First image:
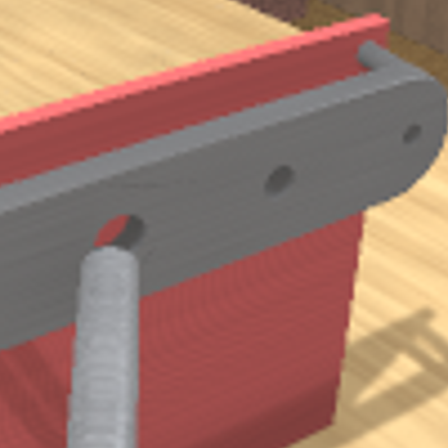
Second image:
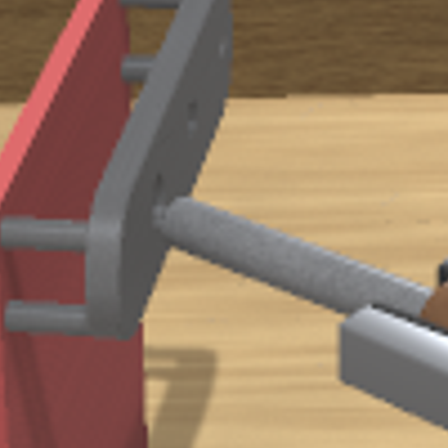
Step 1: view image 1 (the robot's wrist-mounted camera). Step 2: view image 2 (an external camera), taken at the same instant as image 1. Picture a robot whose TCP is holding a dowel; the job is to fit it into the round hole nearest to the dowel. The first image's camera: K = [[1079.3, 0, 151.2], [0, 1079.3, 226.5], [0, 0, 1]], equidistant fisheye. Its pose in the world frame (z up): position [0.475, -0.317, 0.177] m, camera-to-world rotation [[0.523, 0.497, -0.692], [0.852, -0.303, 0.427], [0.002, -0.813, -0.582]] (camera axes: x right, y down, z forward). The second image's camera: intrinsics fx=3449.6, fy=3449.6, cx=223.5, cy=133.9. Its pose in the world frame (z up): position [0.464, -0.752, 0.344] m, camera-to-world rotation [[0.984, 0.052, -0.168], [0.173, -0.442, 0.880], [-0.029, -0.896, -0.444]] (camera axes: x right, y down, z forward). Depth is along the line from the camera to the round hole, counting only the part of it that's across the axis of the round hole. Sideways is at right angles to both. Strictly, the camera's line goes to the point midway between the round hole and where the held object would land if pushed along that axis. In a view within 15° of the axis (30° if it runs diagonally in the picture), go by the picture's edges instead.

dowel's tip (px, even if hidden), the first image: [110, 265]
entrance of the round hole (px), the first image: [120, 239]
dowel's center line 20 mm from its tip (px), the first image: [106, 352]
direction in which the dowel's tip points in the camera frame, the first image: [0.00, -0.58, 0.82]
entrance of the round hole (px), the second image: [158, 200]
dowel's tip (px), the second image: [173, 219]
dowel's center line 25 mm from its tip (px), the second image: [287, 263]
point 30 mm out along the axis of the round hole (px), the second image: [335, 210]
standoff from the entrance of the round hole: 3.2 mm
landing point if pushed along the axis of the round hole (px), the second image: [154, 218]
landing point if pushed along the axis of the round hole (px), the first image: [100, 255]
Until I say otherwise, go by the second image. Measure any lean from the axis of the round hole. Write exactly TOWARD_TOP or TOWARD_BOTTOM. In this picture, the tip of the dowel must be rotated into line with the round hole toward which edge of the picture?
TOWARD_BOTTOM
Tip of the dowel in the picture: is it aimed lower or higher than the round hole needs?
higher
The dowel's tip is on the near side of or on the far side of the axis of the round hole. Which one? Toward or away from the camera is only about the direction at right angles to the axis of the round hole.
near side
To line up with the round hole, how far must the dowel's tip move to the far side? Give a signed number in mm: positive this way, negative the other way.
2.4
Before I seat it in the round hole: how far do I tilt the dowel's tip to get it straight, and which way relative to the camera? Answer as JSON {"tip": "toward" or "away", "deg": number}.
{"tip": "toward", "deg": 29}
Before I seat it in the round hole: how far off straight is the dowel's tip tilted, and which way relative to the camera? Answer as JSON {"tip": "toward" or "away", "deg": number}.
{"tip": "away", "deg": 29}
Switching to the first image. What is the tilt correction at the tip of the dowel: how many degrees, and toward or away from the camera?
19° toward the camera
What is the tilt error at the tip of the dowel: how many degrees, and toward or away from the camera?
19° away from the camera
